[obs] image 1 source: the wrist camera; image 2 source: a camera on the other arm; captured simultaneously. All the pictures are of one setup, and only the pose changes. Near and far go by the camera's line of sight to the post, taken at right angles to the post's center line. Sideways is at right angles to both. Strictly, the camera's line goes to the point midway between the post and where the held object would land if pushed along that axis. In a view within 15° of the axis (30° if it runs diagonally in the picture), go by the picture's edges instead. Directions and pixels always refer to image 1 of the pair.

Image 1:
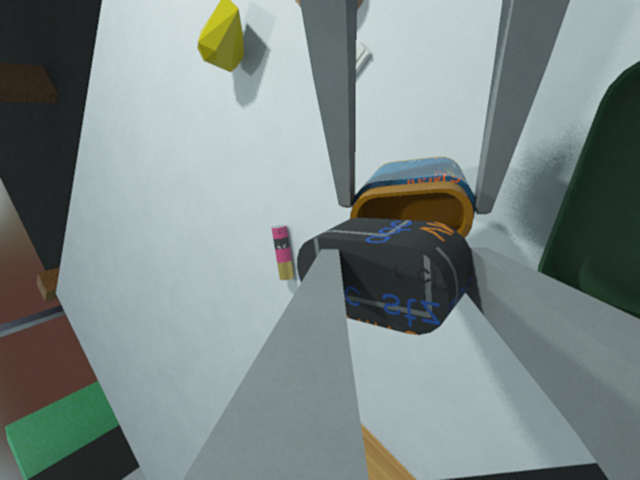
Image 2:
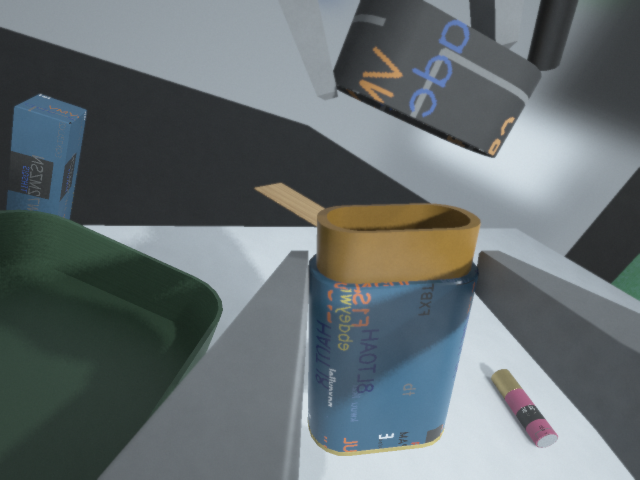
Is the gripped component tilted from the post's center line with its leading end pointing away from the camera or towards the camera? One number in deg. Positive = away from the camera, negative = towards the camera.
-7
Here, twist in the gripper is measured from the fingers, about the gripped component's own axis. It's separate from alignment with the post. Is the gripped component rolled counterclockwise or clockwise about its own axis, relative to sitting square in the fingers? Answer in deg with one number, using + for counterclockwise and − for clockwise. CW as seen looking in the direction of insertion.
9
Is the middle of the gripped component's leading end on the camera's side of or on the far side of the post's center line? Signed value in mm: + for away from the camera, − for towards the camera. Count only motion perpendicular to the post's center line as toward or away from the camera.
7.2
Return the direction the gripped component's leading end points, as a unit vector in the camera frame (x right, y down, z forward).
[0.61, -0.34, 0.72]

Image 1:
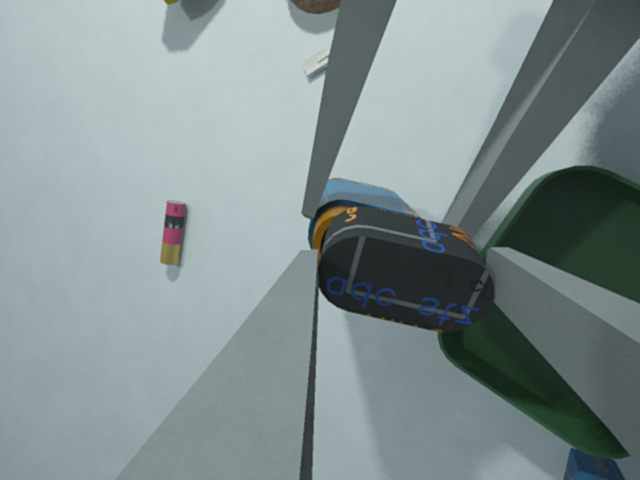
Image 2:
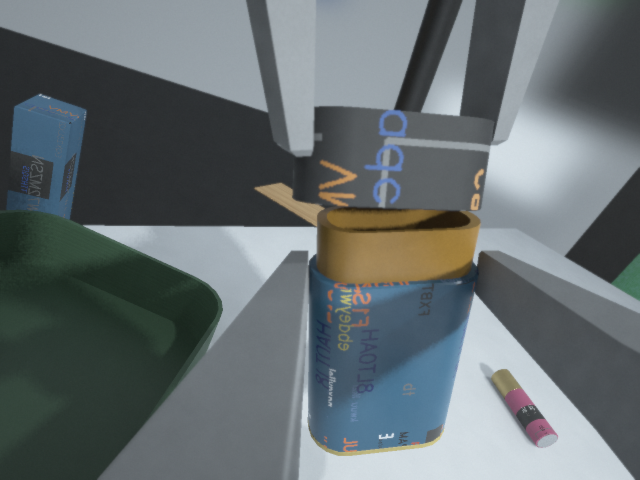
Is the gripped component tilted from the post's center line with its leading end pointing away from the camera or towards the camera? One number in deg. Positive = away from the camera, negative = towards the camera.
-6
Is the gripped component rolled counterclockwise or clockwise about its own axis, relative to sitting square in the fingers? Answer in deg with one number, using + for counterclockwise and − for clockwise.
-12
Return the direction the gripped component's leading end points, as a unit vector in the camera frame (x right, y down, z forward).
[0.13, -0.47, 0.87]

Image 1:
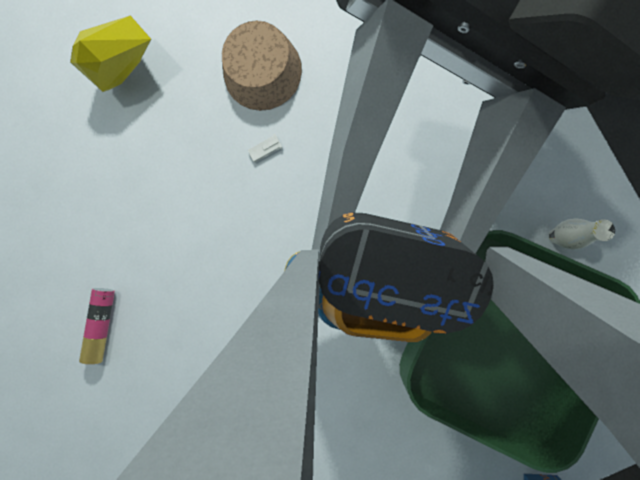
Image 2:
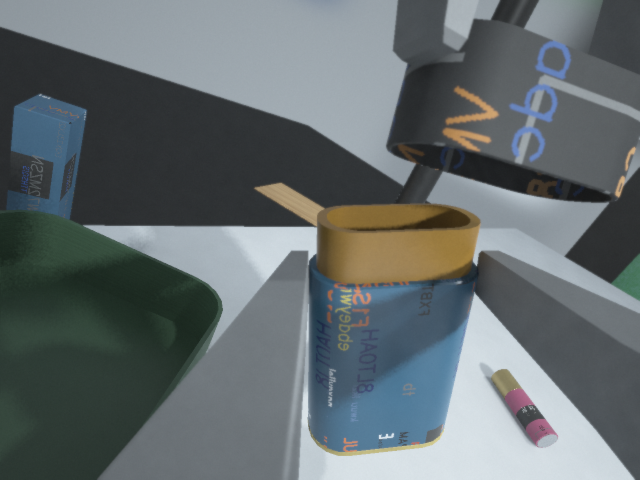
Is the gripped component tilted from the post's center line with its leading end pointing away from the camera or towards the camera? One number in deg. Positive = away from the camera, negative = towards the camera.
12
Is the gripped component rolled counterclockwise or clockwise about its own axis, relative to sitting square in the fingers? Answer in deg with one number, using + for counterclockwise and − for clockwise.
-14
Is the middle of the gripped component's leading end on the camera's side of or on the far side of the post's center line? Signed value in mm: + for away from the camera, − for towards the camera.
-20.9
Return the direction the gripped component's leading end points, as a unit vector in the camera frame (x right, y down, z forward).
[0.02, -0.31, 0.95]
